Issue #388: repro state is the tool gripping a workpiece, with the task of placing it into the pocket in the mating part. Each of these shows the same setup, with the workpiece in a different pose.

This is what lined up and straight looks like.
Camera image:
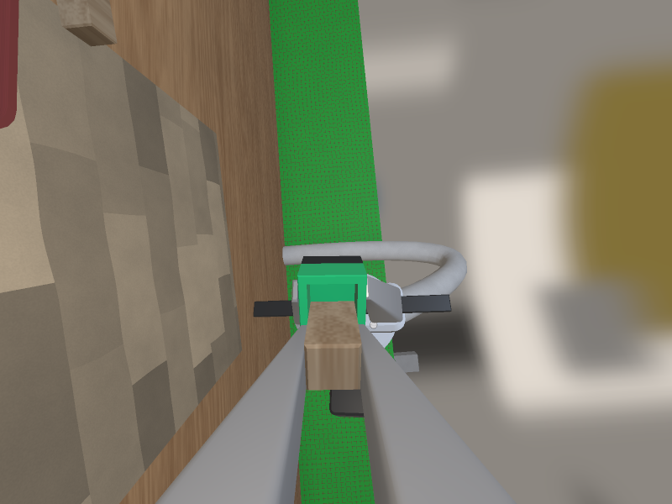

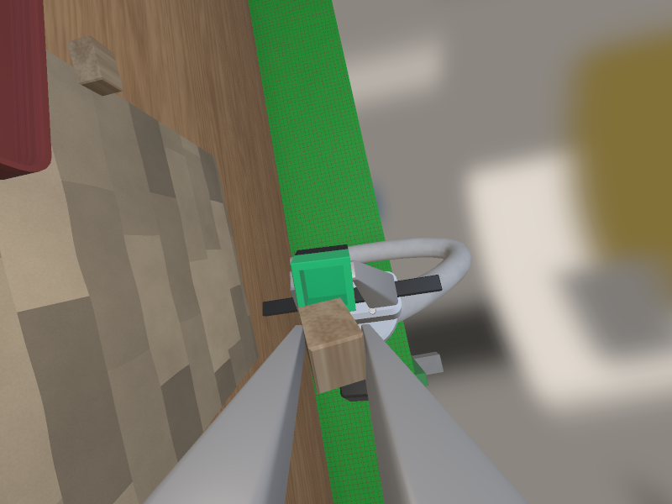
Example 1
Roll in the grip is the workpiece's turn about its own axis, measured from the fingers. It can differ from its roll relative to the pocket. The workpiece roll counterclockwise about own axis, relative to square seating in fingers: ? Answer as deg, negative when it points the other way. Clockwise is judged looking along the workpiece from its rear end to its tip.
7.8
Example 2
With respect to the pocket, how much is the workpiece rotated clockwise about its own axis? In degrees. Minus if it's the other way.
-1.0
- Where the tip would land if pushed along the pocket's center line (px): [324, 291]
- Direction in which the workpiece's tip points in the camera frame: [-0.24, -0.25, 0.94]
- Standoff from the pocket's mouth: 25.5 mm

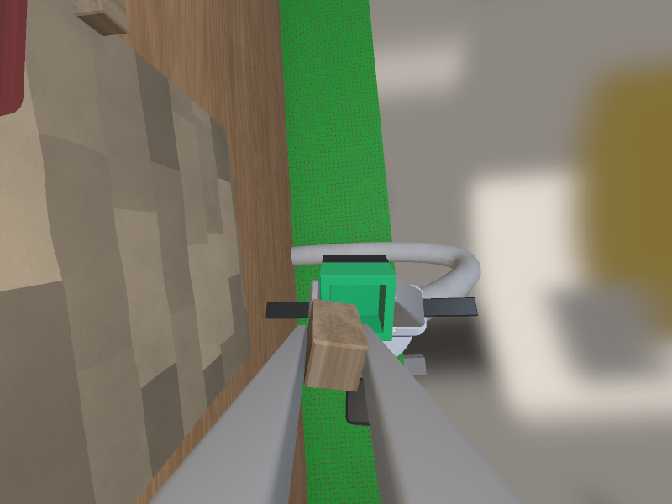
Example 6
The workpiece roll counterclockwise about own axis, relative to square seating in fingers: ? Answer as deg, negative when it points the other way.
-11.5
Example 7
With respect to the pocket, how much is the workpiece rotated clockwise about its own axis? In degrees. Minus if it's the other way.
11.5
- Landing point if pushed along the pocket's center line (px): [330, 318]
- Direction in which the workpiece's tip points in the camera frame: [-0.08, -0.29, 0.95]
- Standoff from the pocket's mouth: 0.9 mm

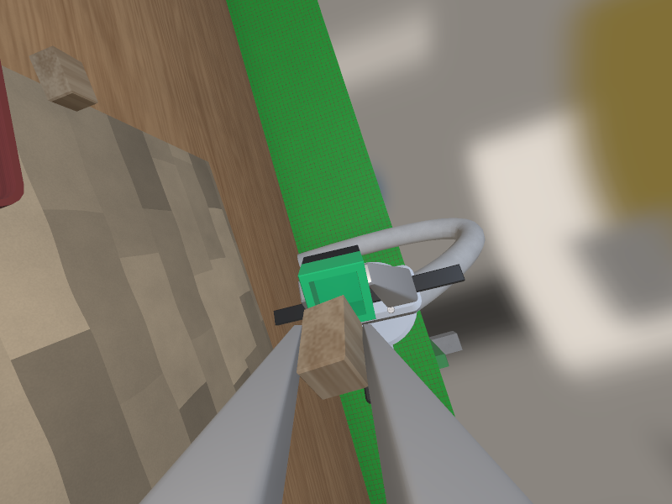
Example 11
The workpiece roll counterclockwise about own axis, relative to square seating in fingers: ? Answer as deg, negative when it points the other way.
26.9
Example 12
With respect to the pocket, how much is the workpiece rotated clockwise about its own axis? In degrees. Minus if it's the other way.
-13.7
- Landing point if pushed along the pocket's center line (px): [333, 297]
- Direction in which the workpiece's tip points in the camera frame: [0.01, -0.52, 0.85]
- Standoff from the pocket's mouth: 13.5 mm

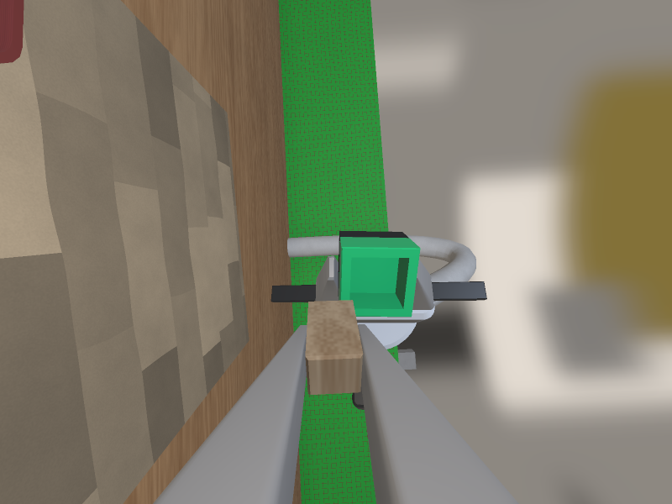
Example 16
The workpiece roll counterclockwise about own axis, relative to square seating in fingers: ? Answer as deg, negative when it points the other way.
-0.2
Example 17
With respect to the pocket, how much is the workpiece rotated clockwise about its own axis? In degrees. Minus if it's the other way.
-1.4
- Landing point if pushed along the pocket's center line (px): [330, 314]
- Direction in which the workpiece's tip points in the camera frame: [-0.05, -0.44, 0.90]
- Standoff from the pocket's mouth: 1.4 mm

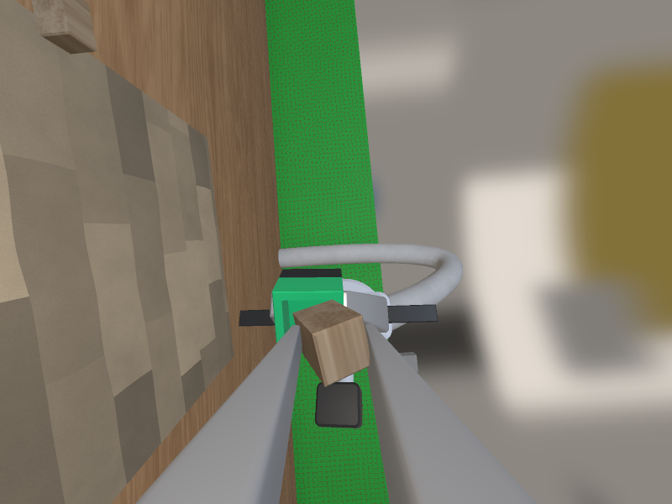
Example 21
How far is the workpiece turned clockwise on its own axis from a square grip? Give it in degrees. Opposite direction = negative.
-13.1
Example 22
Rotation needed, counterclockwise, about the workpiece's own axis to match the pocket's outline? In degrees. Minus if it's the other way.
-10.1
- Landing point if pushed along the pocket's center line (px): [317, 316]
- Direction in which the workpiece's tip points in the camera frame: [-0.37, -0.02, 0.93]
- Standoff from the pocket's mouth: 5.9 mm

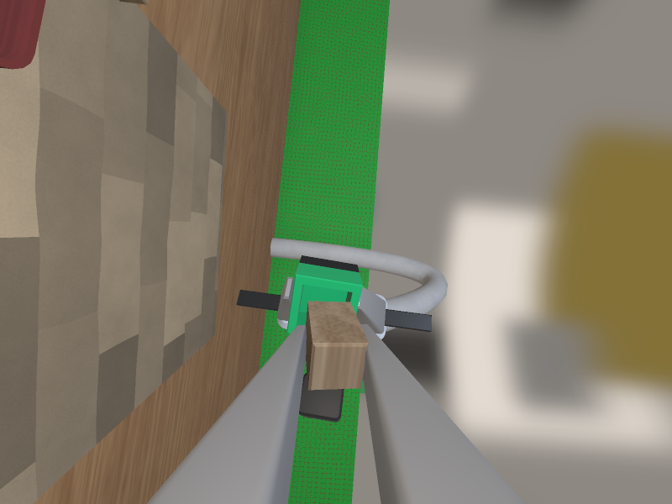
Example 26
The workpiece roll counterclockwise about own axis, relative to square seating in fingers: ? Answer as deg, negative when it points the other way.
-6.4
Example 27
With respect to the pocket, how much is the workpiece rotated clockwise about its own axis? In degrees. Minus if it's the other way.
-4.2
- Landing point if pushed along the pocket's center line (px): [327, 306]
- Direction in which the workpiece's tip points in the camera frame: [-0.15, -0.29, 0.95]
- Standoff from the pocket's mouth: 10.0 mm

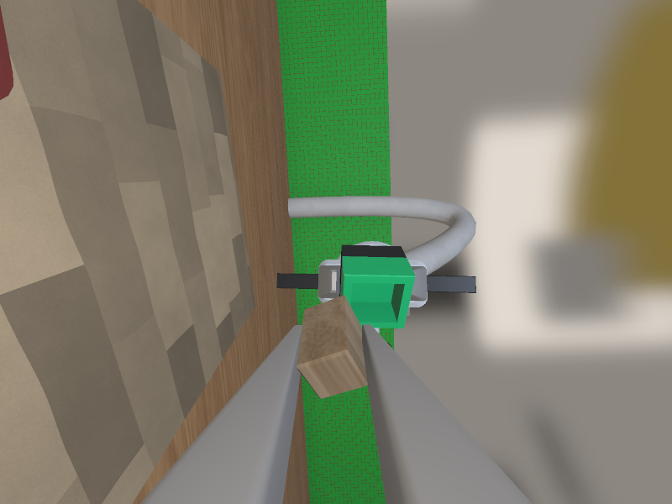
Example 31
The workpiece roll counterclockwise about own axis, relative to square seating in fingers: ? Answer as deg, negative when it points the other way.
24.2
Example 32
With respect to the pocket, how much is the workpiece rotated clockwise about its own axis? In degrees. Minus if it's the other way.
-26.2
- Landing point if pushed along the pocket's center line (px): [333, 300]
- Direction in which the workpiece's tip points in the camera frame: [0.01, -0.45, 0.89]
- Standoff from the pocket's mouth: 8.8 mm
